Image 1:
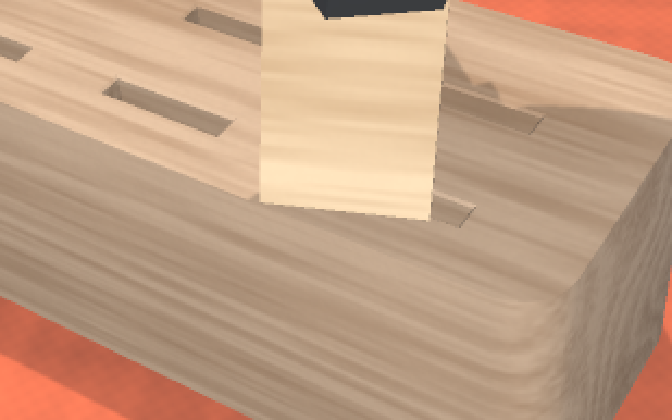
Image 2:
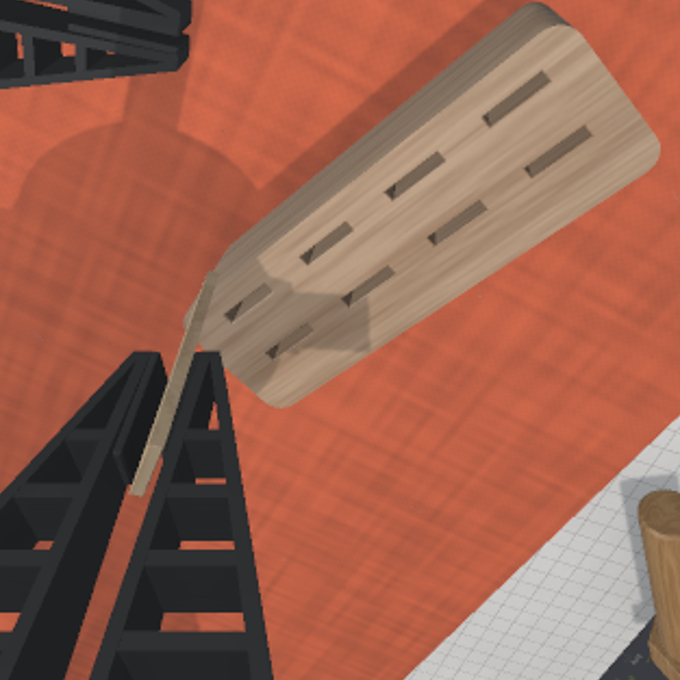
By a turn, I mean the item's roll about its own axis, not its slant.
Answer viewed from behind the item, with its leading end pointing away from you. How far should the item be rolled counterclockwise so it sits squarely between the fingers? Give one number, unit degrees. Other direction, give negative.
24
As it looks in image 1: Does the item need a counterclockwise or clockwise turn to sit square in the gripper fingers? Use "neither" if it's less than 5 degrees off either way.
counterclockwise
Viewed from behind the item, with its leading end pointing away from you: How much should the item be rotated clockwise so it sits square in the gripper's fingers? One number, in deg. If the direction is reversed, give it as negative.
-24
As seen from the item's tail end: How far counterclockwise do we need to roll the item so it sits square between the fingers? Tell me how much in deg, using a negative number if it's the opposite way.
24
